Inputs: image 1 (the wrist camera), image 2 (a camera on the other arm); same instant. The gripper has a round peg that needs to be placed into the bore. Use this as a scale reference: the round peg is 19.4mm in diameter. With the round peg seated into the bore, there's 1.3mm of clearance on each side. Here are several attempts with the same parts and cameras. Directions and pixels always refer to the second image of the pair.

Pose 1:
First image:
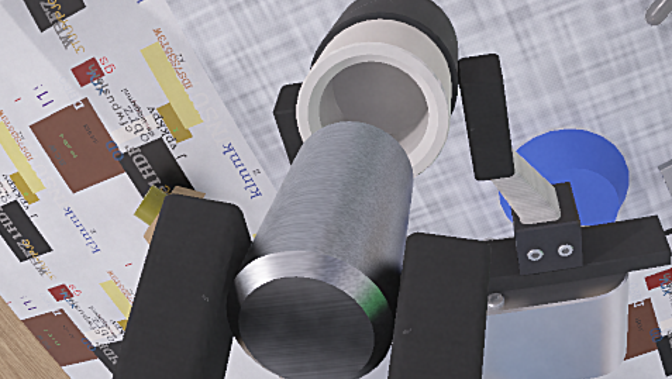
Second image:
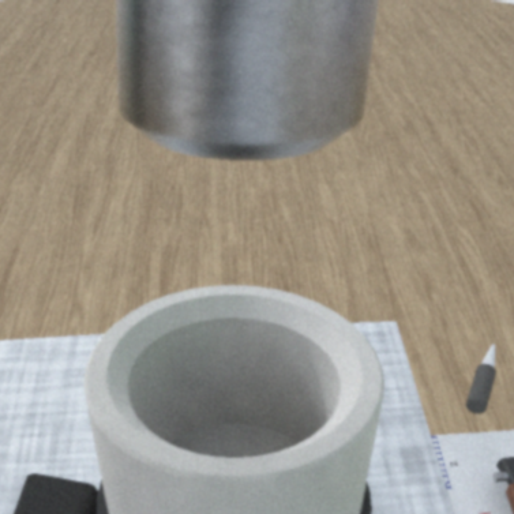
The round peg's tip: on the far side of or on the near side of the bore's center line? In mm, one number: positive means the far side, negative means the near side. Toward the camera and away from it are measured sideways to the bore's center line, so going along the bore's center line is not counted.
0
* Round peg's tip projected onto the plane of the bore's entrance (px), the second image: (234, 365)
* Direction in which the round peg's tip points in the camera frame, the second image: [-0.10, 0.75, 0.66]
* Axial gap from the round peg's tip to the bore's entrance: 25 mm

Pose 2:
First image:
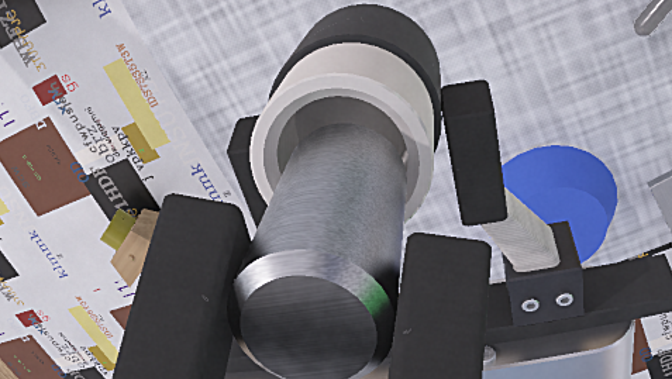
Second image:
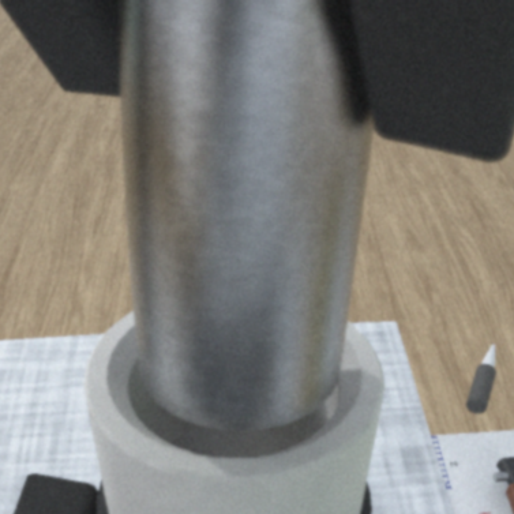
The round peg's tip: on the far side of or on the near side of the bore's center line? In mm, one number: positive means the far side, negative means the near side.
-2
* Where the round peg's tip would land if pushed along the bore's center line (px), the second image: (239, 378)
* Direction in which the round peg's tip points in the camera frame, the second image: [-0.10, 0.75, 0.66]
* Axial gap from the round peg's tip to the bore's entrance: 0 mm

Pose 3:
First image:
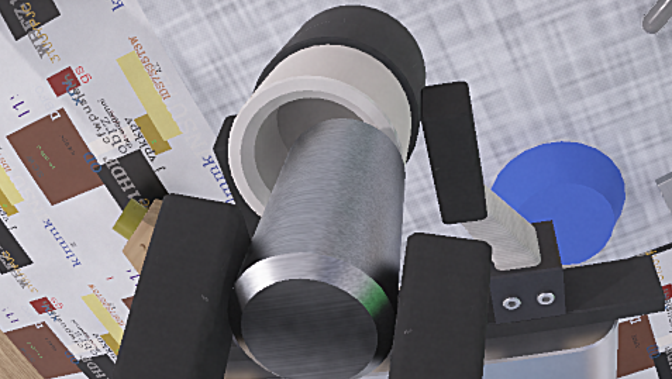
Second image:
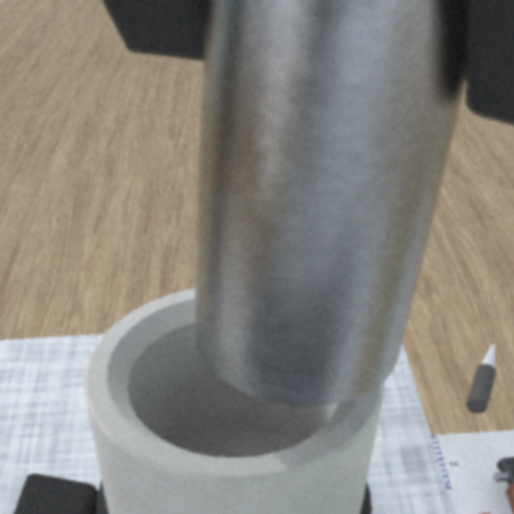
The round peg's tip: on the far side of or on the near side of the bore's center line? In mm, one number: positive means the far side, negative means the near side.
-1
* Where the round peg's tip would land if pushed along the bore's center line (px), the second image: (293, 375)
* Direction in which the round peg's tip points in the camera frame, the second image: [-0.13, 0.73, 0.67]
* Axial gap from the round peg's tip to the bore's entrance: 3 mm

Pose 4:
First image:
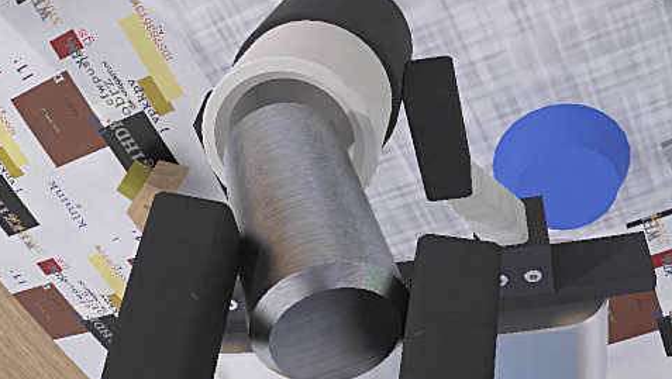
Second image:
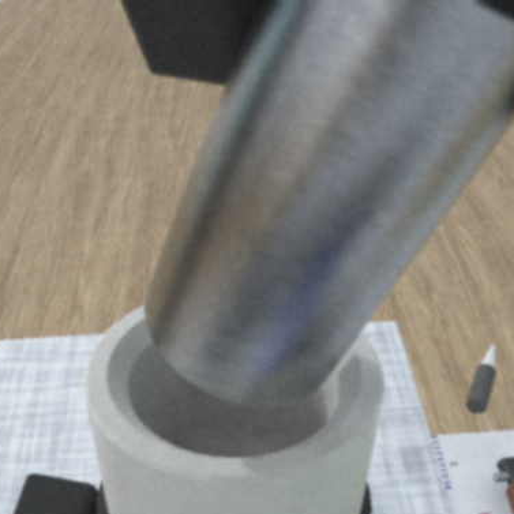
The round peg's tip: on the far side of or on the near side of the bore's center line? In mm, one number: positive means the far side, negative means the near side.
0
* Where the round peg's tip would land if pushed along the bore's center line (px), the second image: (235, 362)
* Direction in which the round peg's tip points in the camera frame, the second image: [-0.42, 0.56, 0.71]
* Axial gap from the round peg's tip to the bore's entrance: 3 mm

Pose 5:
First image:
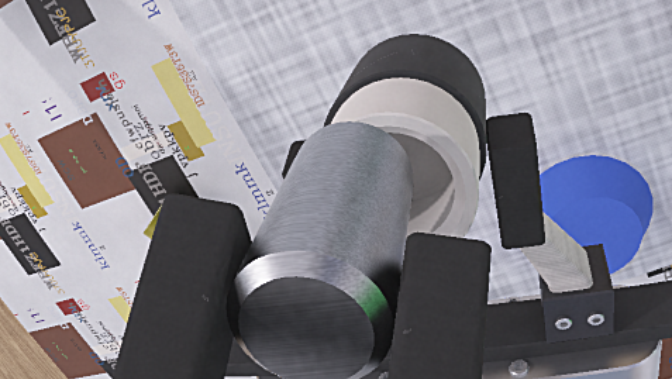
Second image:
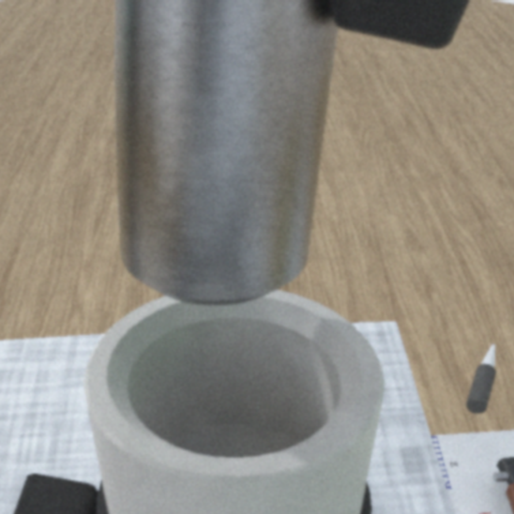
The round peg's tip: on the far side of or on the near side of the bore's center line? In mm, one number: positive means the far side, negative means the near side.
+9
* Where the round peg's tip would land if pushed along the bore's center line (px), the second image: (214, 315)
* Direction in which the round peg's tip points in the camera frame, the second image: [-0.12, 0.74, 0.66]
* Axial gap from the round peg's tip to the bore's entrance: 7 mm
